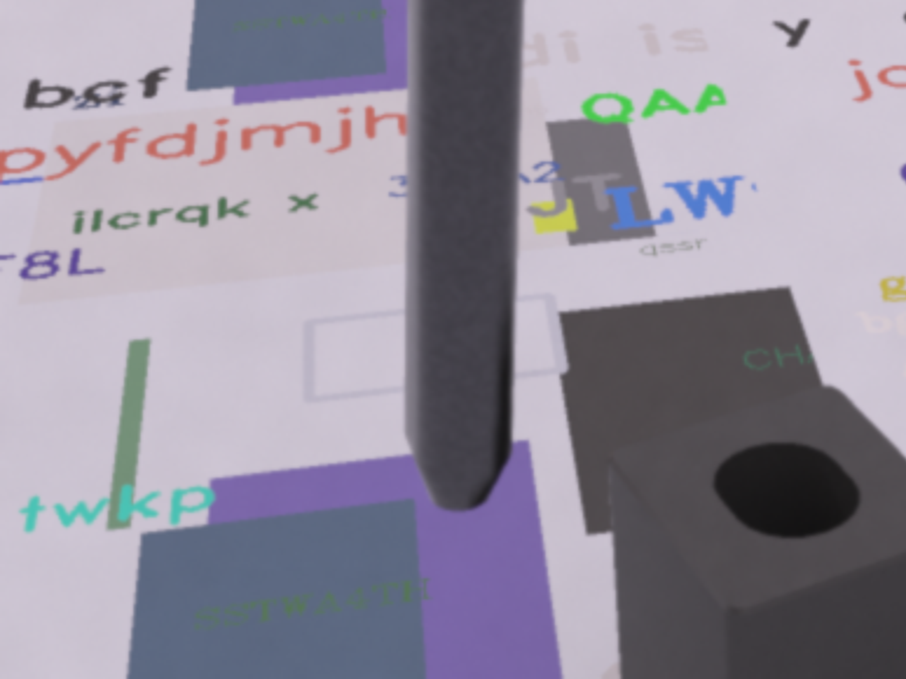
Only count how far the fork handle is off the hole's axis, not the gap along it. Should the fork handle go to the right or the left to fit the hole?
It should go to the right.

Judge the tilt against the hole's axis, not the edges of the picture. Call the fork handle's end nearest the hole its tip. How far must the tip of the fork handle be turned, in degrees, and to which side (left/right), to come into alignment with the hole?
5 degrees, right

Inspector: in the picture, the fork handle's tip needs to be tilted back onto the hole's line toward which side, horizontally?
Right

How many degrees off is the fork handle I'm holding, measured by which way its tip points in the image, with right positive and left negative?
-5°

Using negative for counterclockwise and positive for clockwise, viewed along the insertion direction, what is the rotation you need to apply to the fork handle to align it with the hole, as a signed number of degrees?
-8°

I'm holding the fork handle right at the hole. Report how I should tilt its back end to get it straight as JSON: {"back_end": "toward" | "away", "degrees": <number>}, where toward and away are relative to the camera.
{"back_end": "toward", "degrees": 2}

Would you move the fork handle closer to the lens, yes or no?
No

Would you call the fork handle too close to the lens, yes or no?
Yes
